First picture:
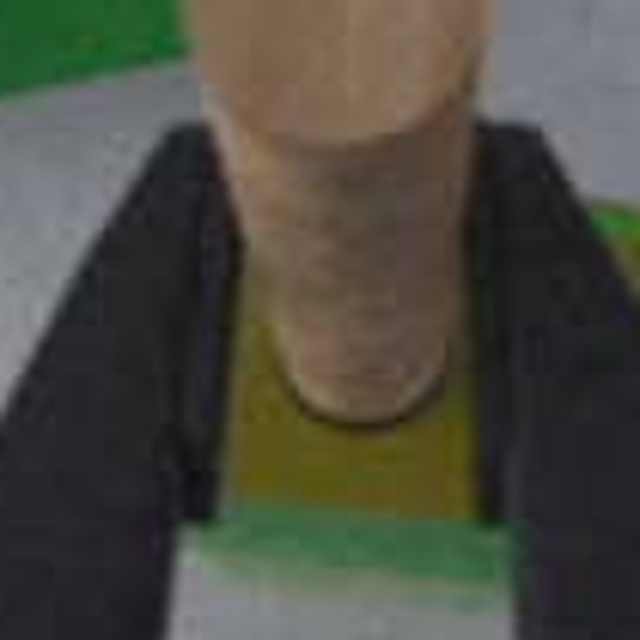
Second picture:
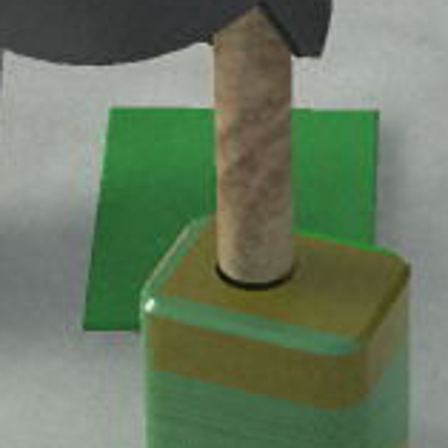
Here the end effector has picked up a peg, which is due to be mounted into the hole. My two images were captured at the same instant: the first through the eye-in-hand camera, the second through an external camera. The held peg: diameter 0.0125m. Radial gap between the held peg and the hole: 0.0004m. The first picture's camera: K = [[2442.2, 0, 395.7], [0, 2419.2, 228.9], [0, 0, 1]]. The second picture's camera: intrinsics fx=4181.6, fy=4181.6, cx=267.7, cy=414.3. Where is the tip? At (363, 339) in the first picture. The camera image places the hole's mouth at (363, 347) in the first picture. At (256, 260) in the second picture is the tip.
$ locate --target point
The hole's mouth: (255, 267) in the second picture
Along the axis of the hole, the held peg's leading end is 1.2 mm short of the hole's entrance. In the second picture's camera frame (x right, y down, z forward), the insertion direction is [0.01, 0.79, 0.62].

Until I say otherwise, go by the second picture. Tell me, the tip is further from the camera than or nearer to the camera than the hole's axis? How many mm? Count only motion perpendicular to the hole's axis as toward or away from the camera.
Further, 0.4 mm
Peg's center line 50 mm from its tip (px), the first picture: (351, 197)
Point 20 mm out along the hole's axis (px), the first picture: (359, 300)
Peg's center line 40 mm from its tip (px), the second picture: (252, 58)
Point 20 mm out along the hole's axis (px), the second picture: (254, 168)
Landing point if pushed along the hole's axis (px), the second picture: (256, 266)
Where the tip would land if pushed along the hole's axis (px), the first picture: (363, 342)
